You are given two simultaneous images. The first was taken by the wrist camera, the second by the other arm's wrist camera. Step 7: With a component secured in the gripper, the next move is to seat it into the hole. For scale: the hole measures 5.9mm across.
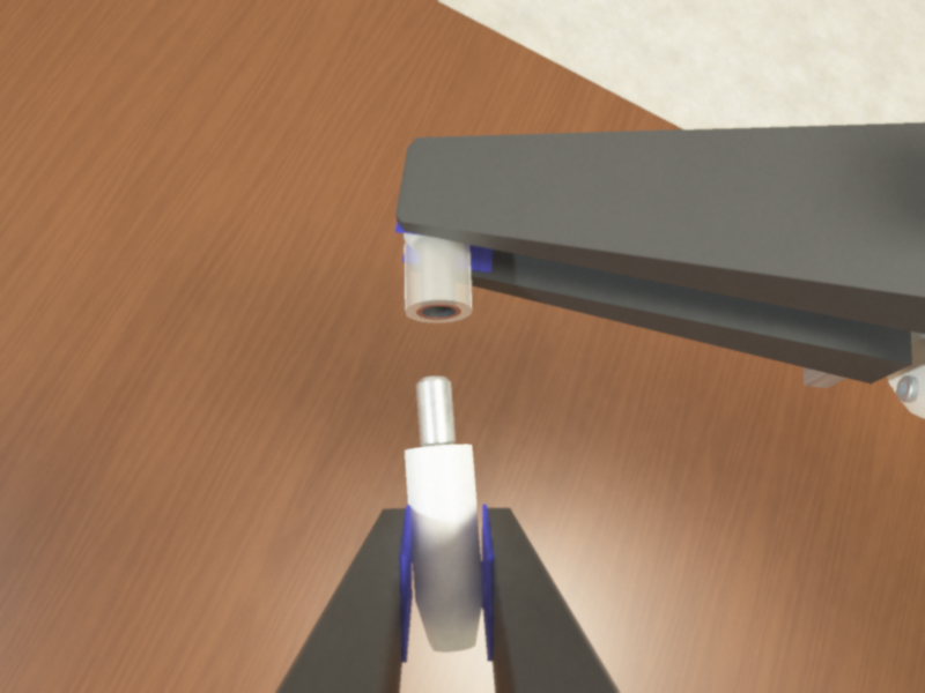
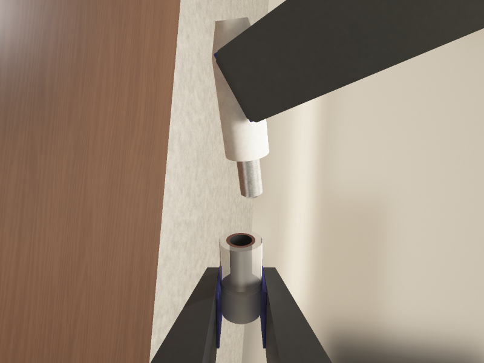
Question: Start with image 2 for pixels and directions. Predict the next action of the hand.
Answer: Swing the component's back end 6 degrees right and 3 degrees away from the camera, pivoting on its leading end. Shift the component 3 mm left and 1 mm towards the camera. Then push it straight in.
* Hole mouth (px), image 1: (438, 311)
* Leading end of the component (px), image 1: (433, 378)
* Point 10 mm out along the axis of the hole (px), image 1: (440, 369)
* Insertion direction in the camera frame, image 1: [-0.03, -0.96, 0.29]
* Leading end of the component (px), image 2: (252, 195)
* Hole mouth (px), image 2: (240, 240)
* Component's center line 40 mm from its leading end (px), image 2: (231, 20)
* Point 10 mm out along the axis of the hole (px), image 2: (240, 205)
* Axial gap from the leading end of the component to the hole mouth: 12 mm
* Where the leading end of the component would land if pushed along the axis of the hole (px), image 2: (251, 238)
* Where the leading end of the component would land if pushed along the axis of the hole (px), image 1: (431, 306)
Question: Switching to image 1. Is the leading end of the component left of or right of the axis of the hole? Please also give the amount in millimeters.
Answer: Left, 1 mm
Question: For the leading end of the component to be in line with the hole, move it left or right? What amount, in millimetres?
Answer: Right, 1 mm
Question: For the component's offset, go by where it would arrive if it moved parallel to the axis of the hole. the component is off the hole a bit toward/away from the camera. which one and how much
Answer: toward, 3 mm
